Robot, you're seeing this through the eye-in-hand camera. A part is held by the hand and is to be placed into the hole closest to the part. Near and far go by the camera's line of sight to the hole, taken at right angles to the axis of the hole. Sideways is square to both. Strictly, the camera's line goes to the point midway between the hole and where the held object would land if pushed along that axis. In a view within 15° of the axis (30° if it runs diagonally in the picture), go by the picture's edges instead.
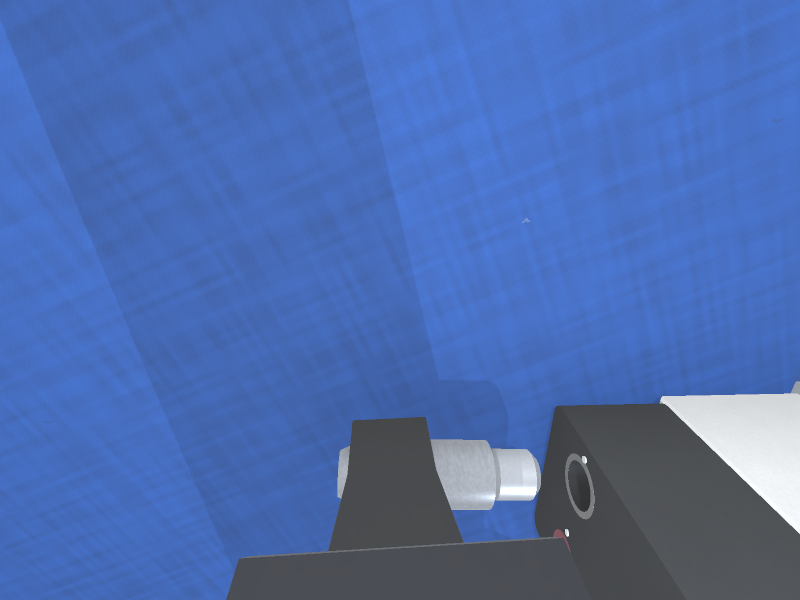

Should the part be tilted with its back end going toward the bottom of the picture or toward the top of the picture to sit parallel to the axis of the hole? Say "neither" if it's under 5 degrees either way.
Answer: neither
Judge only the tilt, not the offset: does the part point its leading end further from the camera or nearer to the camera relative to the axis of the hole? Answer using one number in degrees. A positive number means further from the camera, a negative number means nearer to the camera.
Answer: 2.0
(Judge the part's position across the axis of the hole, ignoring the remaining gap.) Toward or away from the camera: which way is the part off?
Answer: Toward the camera
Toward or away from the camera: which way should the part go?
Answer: Away from the camera
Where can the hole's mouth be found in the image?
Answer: (578, 485)
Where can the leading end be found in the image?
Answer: (534, 474)
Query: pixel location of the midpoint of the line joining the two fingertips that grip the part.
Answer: (390, 465)
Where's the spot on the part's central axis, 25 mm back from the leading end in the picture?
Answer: (447, 473)
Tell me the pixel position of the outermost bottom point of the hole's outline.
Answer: (583, 511)
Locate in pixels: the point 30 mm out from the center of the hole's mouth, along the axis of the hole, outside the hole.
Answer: (477, 488)
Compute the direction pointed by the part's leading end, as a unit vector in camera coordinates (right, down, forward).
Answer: [1.00, 0.04, 0.08]
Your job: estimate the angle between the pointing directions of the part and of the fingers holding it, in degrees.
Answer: 89.9
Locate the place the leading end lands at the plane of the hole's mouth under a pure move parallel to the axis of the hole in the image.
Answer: (581, 472)
